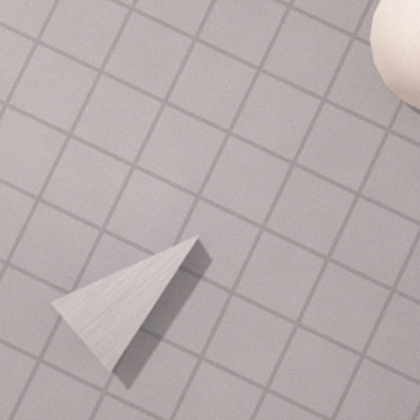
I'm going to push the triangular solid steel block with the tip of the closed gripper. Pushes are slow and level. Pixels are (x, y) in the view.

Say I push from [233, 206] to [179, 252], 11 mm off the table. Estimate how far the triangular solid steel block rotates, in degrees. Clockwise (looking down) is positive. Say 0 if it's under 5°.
0
